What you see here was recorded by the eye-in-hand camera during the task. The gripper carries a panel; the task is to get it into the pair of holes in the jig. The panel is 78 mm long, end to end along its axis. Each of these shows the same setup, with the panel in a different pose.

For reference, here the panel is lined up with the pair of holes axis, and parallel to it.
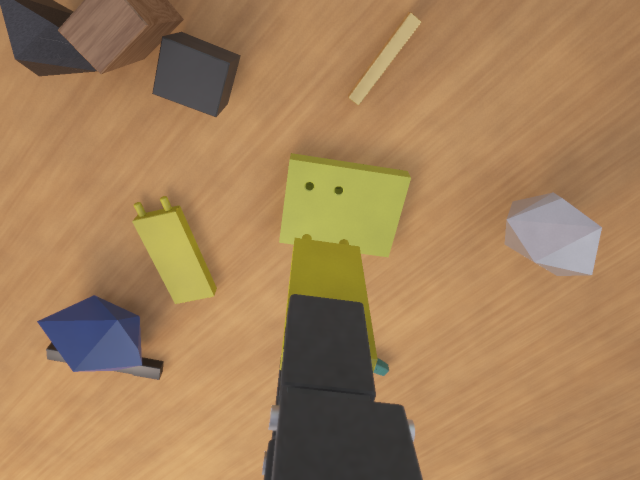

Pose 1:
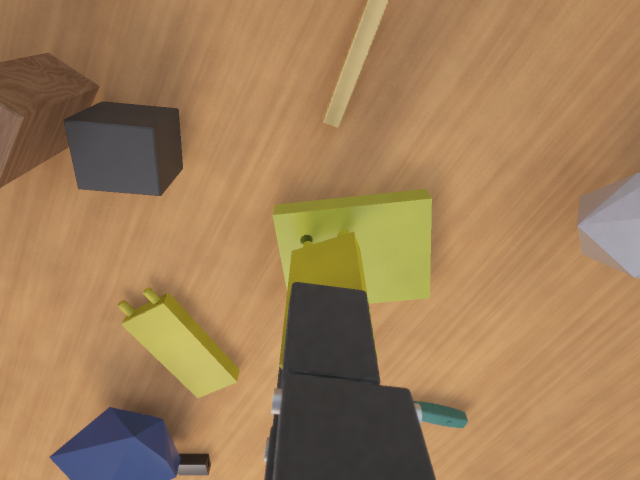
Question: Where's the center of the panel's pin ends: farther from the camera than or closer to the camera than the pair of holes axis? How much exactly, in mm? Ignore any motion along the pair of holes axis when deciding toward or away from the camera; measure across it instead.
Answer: farther, 0.1 mm
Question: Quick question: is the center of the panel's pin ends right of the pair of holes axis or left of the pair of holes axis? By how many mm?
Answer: right, 0.1 mm
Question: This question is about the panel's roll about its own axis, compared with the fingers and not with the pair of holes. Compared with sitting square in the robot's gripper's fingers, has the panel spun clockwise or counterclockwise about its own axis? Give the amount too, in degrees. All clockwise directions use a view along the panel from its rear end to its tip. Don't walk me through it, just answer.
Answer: counterclockwise, 29°
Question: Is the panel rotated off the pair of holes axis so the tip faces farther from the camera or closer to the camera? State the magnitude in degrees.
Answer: 0°
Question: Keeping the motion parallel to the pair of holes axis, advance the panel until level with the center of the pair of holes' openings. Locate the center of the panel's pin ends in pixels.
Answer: (325, 238)
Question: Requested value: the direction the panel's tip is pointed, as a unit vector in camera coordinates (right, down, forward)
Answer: [0.00, -0.50, 0.87]

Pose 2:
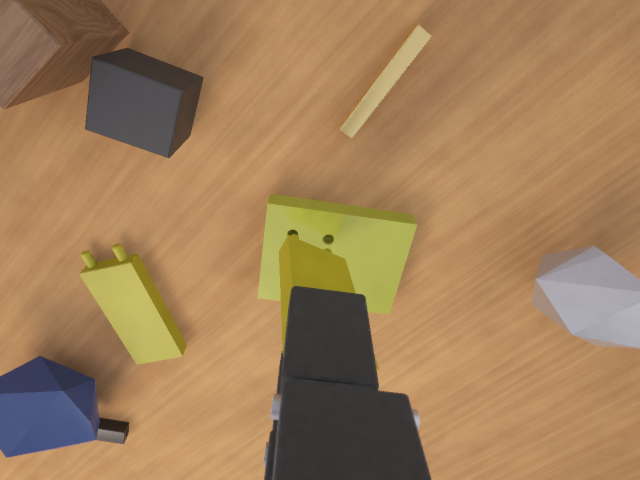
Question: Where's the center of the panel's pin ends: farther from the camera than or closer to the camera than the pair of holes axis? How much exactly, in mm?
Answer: 0.0 mm
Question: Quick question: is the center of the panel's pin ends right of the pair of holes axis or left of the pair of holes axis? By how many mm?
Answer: right, 0.1 mm
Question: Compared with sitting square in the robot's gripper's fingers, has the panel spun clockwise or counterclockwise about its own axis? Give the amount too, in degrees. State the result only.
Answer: clockwise, 20°
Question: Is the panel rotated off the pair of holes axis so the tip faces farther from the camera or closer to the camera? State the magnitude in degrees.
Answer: farther, 2°
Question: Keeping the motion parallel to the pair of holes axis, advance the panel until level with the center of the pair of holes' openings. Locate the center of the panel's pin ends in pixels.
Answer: (311, 237)
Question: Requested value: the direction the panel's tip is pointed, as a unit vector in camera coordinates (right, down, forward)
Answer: [-0.11, -0.48, 0.87]

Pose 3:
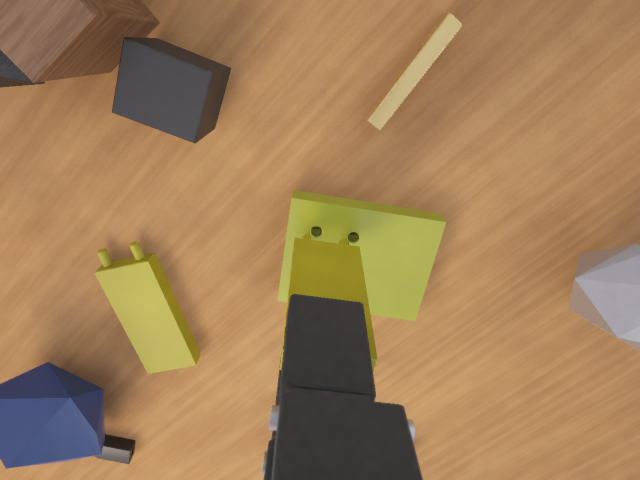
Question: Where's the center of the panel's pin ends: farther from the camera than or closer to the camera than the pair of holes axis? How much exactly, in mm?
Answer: farther, 2.2 mm
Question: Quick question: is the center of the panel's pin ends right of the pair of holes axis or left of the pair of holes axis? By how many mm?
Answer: left, 4.6 mm
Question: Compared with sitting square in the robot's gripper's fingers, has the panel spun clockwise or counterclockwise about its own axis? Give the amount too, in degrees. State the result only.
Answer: 0°
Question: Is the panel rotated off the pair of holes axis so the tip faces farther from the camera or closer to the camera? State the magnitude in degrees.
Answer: closer, 5°
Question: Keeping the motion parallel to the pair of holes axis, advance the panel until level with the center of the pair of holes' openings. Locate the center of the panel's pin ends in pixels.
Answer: (325, 239)
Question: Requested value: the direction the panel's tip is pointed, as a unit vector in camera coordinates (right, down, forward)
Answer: [0.00, -0.50, 0.87]

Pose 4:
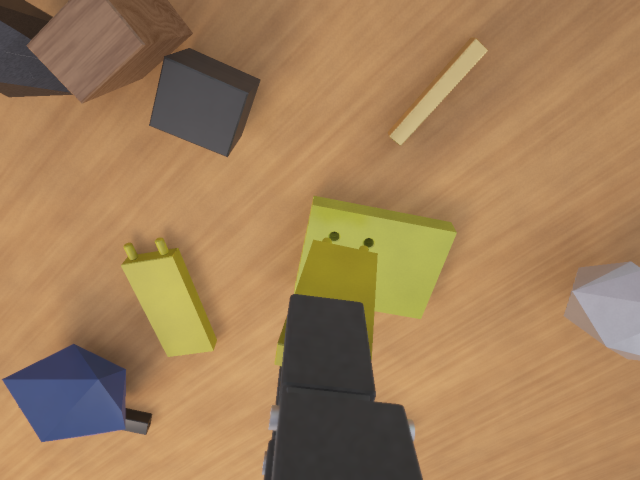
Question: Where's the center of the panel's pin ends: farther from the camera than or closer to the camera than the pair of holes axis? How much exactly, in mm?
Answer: closer, 4.2 mm
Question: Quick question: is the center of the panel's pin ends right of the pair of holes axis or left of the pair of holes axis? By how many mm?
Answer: left, 3.2 mm
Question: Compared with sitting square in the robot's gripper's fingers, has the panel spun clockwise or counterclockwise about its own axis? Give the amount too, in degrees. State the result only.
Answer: 0°
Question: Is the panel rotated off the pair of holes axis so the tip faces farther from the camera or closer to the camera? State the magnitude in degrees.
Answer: farther, 2°
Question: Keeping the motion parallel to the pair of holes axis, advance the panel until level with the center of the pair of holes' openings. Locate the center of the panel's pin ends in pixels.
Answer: (344, 233)
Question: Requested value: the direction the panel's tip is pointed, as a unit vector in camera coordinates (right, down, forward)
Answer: [0.15, -0.47, 0.87]

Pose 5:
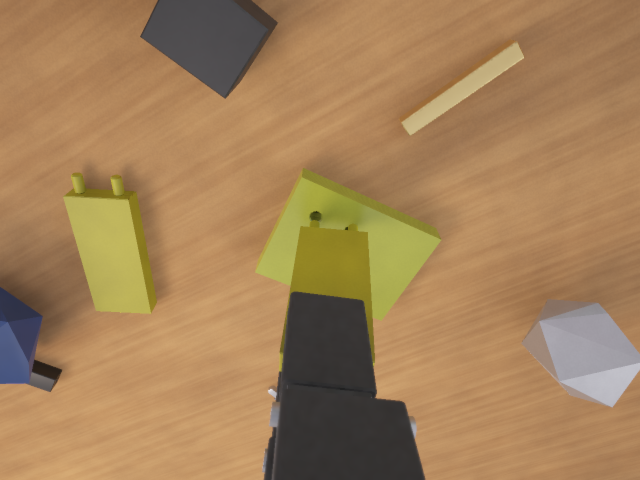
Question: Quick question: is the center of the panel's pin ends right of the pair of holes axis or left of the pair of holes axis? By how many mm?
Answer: right, 0.3 mm
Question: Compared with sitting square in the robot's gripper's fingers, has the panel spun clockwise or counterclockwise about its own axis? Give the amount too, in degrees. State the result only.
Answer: counterclockwise, 5°
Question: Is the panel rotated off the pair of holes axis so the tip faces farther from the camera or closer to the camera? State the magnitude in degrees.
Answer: closer, 5°
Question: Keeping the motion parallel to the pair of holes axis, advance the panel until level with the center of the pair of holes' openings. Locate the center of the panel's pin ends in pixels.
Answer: (333, 224)
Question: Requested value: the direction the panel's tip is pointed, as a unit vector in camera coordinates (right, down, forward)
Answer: [0.06, -0.60, 0.80]

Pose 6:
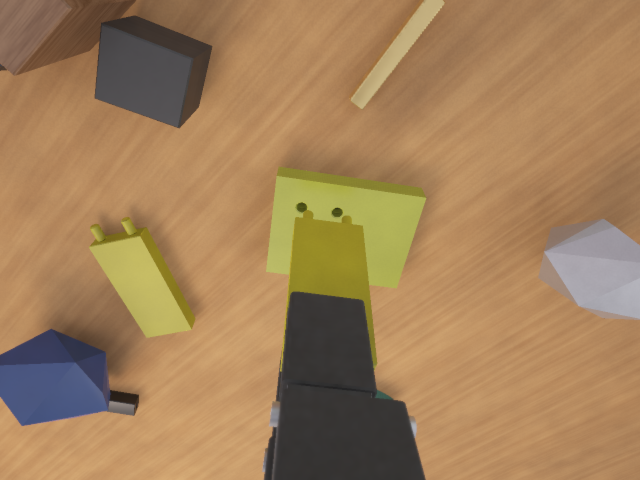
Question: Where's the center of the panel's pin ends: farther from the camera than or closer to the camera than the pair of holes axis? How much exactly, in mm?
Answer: closer, 5.3 mm
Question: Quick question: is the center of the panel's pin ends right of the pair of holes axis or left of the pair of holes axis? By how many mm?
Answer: right, 3.7 mm
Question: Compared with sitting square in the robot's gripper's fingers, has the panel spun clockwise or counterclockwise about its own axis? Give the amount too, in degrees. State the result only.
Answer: 0°
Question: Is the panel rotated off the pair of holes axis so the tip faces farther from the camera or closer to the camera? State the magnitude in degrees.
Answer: closer, 9°
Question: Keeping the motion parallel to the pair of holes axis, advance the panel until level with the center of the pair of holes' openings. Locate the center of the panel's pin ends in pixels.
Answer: (327, 200)
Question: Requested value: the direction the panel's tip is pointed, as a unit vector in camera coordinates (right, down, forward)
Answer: [0.01, -0.66, 0.75]

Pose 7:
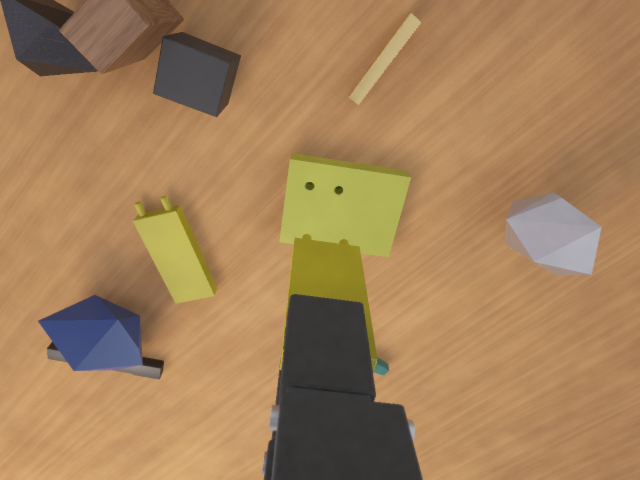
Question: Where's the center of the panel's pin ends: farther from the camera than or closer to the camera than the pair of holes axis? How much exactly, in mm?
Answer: closer, 0.1 mm
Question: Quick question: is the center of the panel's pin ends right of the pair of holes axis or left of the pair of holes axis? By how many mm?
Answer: left, 0.1 mm
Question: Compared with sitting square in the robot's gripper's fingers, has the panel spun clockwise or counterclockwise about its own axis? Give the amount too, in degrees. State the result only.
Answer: 0°
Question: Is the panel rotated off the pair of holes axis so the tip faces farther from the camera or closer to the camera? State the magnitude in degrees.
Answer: 0°
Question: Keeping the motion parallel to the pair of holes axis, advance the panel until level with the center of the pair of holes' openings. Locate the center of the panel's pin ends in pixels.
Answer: (324, 188)
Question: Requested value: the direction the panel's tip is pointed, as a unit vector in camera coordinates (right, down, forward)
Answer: [0.00, -0.50, 0.87]
